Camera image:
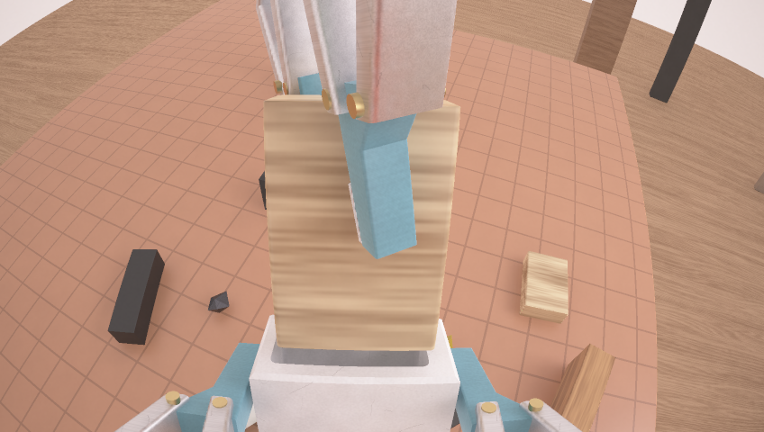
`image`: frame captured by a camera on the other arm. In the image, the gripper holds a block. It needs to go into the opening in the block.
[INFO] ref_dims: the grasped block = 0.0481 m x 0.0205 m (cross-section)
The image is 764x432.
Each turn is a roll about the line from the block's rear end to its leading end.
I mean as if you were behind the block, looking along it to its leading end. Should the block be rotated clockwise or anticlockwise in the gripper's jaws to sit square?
anticlockwise
